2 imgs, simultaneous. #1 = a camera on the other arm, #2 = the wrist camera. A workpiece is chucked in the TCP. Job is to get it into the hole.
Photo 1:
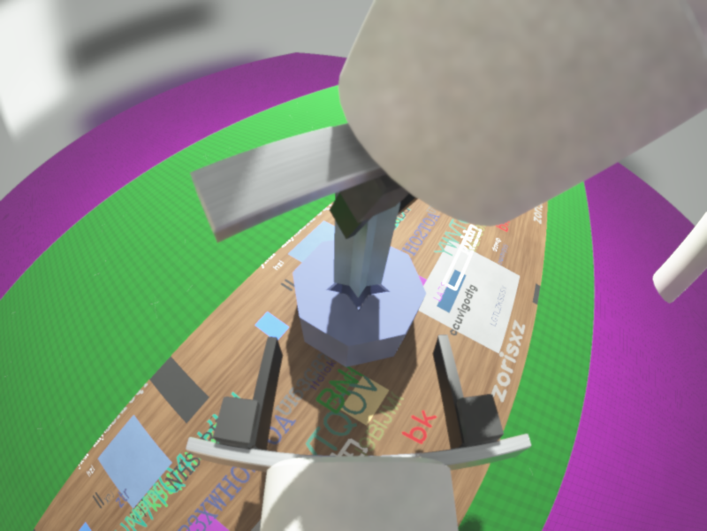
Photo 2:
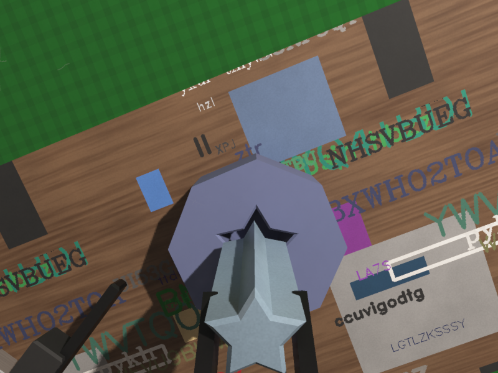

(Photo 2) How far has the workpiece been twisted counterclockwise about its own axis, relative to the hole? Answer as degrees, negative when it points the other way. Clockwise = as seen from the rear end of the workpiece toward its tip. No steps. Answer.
0
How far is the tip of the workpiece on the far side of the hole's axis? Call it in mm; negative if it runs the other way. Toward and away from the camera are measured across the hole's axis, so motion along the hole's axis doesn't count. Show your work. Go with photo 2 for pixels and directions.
Photo 2: tip at (254, 251), hole at (256, 247)
Photo 1: tip at (357, 278), hole at (358, 282)
Let g be the gap along the axis, d the offset away from photo 2's camera, and s the offset to the right in photo 2
s ≈ -1.0 mm
In photo 2 it looks 1.7 mm out along the axis: 0.31 g + 0.95 d + 0.01 s = 1.7
In photo 1 it looks 2.5 mm out along the axis: 0.59 g - 0.59 d + 0.55 s = 2.5
Solving: g = 5.3 mm, d = 0.1 mm
So: +0.1
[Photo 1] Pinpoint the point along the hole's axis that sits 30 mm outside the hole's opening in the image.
(362, 248)
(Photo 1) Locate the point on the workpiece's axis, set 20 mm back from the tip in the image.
(360, 255)
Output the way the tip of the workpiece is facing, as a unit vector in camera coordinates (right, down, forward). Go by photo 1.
[-0.06, 0.63, 0.77]
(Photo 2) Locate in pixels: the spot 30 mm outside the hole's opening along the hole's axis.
(257, 271)
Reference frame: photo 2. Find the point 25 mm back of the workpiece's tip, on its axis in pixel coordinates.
(254, 272)
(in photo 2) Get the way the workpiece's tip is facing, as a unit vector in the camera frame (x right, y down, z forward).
[0.01, -0.17, 0.99]
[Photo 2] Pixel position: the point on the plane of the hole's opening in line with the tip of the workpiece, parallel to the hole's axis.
(254, 247)
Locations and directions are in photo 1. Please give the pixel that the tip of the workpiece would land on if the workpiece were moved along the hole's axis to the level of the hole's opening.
(356, 283)
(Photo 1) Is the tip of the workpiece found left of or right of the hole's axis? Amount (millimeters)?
0.7 mm left
